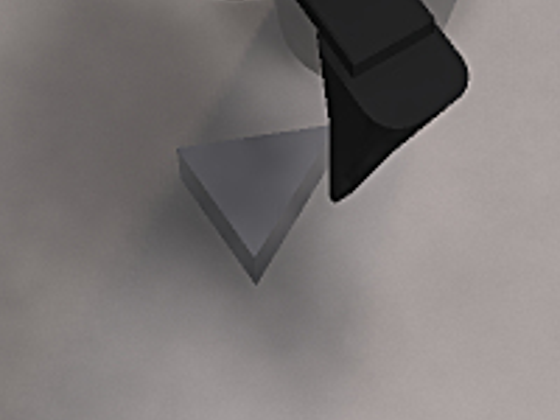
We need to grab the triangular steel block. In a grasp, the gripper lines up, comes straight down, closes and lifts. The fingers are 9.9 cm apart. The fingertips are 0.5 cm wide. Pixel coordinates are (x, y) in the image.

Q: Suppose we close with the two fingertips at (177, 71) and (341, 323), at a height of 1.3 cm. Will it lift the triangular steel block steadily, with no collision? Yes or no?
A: Yes
